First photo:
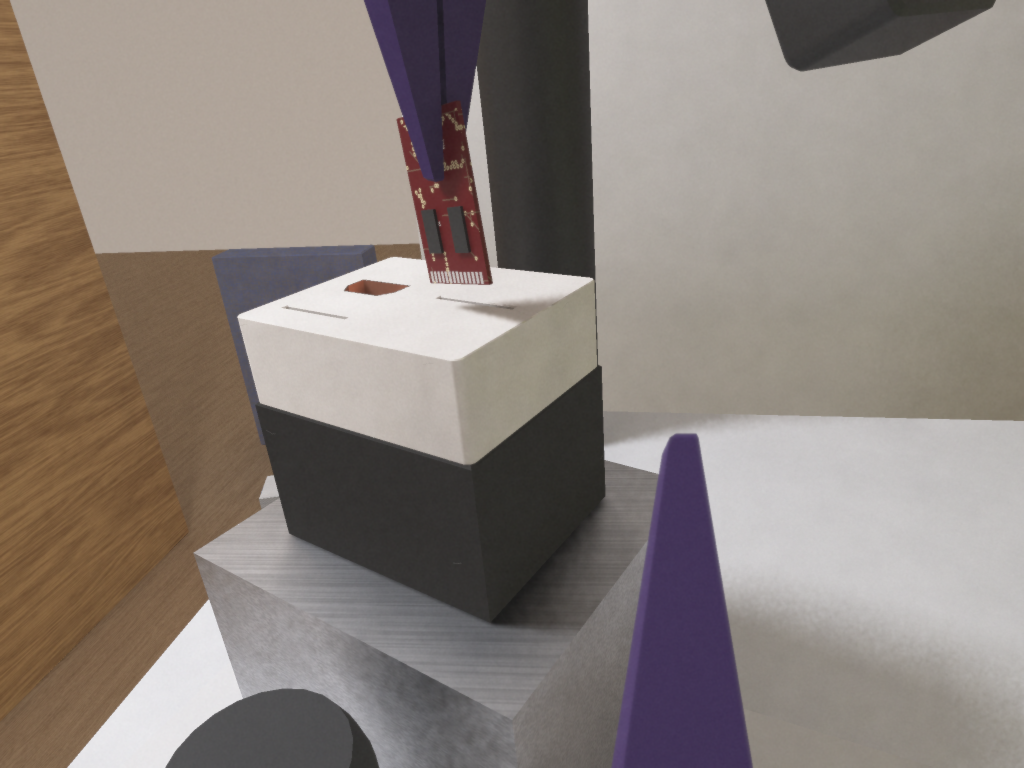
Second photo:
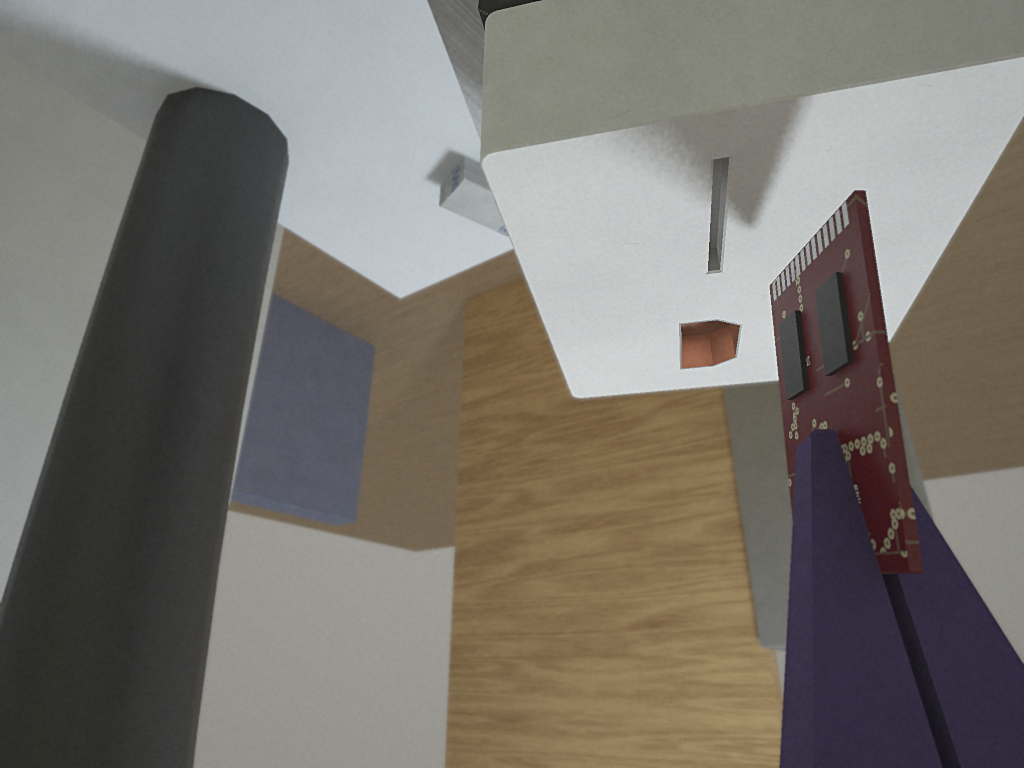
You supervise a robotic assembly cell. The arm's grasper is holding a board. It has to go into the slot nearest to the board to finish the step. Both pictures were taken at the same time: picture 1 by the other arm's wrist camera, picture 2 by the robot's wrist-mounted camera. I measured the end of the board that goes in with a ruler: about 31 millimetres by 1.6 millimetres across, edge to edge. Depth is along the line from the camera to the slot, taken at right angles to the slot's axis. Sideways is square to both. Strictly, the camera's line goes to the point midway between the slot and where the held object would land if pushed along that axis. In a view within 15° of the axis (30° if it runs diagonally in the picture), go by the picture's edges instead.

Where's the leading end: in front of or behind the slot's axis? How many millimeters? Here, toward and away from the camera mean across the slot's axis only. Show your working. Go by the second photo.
The second photo: leading end at (810, 243), slot at (717, 222)
The first photo: leading end at (460, 283), slot at (475, 302)
Let g be the gap along the axis, d the offset away from the second photo's camera, and s the offset to the right in the second photo
s ≈ 13.8 mm
In the second photo it looks 6.6 mm out along the axis: 0.8 g + 0.6 d - 0.04 s = 6.6
In the first photo it looks -4.0 mm across the axis (right is positive): -0.89 d - 0.46 s = -4.0
Solving: g = 10.9 mm, d = -2.6 mm
Final answer: 2.6 mm in front

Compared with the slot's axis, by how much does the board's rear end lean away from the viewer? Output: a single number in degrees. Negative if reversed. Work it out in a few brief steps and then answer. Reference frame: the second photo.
If it were straight, the board would be seen about 56° from end-on
It's seen about 63° from end-on
Its rear end leans 63 - 56 = 7° away from the viewer, so its leading end points toward the viewer
Final answer: 7

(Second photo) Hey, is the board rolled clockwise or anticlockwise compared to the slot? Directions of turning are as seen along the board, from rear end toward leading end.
clockwise

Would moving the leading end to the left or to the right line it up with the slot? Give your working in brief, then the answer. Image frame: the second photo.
Leading end at (810, 243), slot at (717, 222)
Gap along the axis ≈ 10.9 mm
Pushed straight in, it lands at (798, 191)
Its miss has a component of 85.4 px to the right
Scale that way ≈ 6.18 px/mm
Offset = 85.4 / 6.18 = 13.8 mm
Final answer: left

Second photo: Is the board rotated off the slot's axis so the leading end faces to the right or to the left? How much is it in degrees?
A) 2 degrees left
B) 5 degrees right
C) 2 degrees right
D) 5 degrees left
B

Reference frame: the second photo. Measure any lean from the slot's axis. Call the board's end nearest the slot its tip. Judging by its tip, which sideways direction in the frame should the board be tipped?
Left
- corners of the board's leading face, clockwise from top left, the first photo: (430, 283), (434, 282), (493, 283), (489, 285)
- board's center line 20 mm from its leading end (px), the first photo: (447, 219)
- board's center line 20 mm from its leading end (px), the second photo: (824, 359)
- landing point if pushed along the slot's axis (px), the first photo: (464, 316)

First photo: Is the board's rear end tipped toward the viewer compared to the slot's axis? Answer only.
no
